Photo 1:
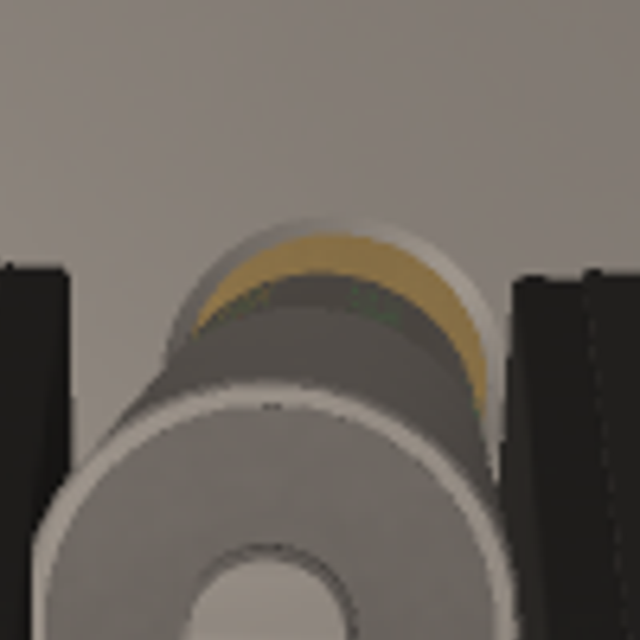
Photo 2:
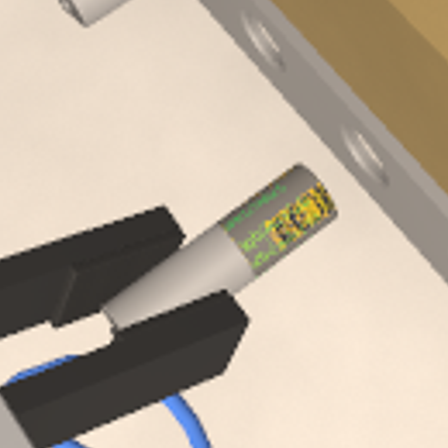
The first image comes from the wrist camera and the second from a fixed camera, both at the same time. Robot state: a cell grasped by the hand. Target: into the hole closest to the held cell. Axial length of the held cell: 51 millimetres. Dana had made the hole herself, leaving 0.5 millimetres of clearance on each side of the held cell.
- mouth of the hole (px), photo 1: (334, 388)
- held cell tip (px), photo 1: (320, 429)
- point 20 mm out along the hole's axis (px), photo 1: (328, 435)
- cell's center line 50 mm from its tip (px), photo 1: (269, 629)
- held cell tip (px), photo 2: (318, 189)
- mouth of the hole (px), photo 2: (364, 155)
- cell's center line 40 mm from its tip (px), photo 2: (162, 305)
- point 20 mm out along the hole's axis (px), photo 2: (288, 210)
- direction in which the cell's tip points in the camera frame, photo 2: [0.77, -0.55, 0.31]
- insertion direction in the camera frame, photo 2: [0.78, -0.54, 0.31]
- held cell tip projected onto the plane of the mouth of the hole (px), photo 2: (365, 155)
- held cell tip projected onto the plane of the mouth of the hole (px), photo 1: (325, 401)
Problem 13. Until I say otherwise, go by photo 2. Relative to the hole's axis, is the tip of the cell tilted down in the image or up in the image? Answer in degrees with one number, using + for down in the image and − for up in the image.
-0.6
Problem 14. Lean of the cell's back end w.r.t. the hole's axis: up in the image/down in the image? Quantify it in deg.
down, 0.6 degrees
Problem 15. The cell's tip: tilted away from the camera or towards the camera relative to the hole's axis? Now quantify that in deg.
away, 0.3 degrees
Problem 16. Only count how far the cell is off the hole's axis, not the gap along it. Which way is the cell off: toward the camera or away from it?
Toward the camera, 0.8 mm.
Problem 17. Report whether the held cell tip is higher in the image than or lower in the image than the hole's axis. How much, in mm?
lower, 0.1 mm
